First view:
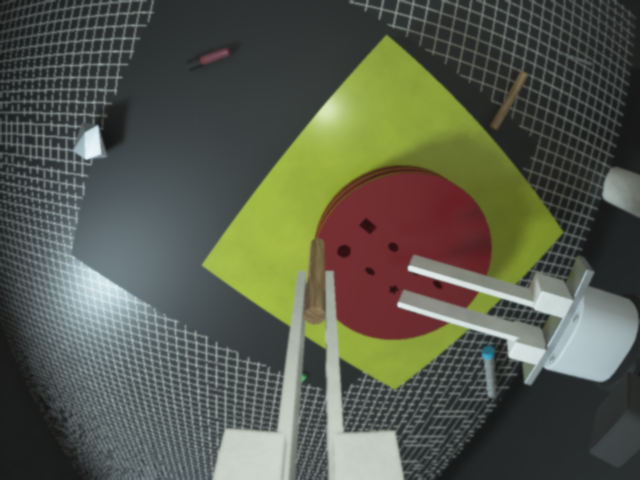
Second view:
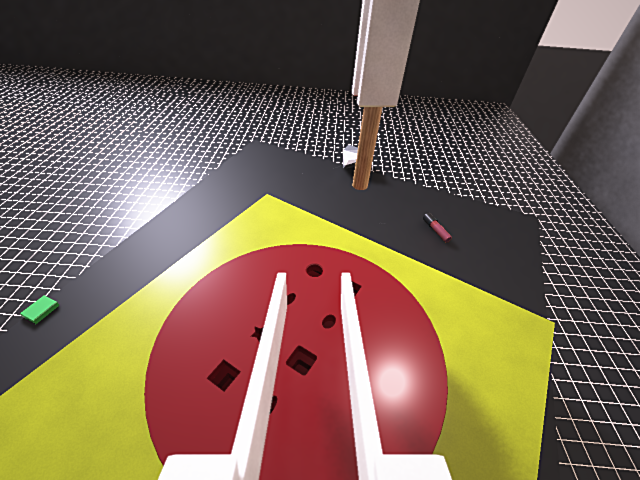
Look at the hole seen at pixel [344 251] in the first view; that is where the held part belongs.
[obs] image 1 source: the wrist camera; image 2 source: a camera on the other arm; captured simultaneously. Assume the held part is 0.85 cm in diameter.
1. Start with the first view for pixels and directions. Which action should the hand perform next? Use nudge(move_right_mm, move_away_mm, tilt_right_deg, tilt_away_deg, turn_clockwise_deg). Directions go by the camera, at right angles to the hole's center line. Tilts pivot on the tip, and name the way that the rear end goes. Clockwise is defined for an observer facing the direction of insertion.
nudge(17.5, 26.9, -1, 0, 0)
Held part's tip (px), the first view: (317,245)
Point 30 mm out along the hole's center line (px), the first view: (346,270)
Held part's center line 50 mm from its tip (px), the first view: (315,289)
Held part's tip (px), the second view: (360,185)
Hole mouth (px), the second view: (314,270)
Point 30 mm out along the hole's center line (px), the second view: (316,234)
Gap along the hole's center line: 48.5 mm
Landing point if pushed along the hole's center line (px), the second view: (350,246)
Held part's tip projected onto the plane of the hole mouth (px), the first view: (318,218)

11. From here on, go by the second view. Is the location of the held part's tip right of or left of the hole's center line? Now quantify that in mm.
Right, 20.7 mm

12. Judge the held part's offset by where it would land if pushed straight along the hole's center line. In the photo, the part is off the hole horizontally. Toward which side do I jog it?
The left side
